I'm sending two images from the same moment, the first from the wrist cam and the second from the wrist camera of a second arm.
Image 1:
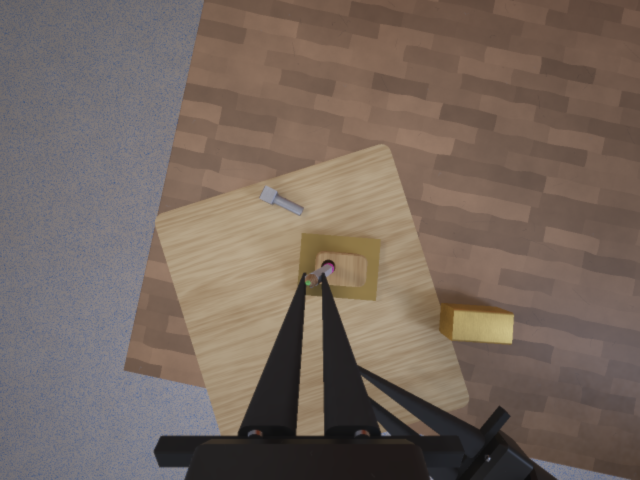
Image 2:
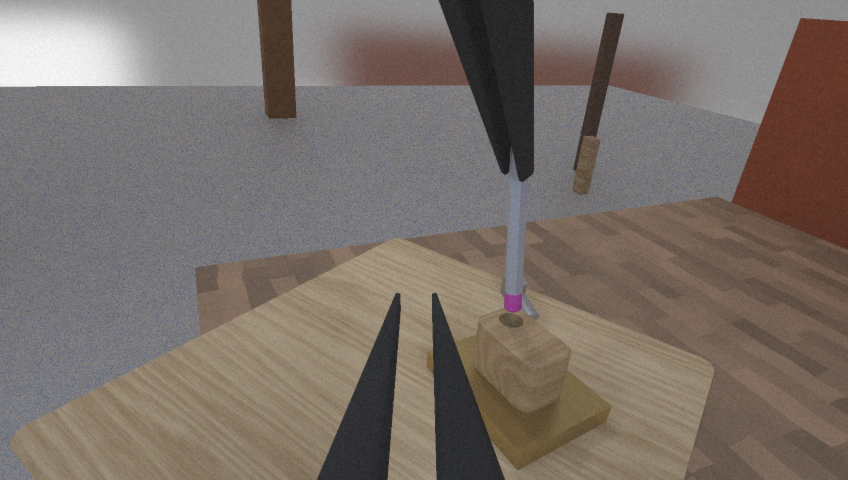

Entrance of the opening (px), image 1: (328, 266)
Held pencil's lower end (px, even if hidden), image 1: (328, 268)
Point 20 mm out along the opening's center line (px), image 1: (329, 268)
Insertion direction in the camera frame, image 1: [0.00, 0.01, 1.00]
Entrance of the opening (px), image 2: (511, 320)
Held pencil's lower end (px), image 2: (512, 309)
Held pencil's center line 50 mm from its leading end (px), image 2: (516, 224)
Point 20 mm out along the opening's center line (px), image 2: (516, 290)
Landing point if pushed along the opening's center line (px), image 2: (510, 320)
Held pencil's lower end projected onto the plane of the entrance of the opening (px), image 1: (328, 267)

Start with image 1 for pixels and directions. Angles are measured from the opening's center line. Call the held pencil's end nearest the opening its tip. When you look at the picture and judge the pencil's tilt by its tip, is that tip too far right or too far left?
The tip is too far right.

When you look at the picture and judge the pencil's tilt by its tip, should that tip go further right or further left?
The tip should go further left.
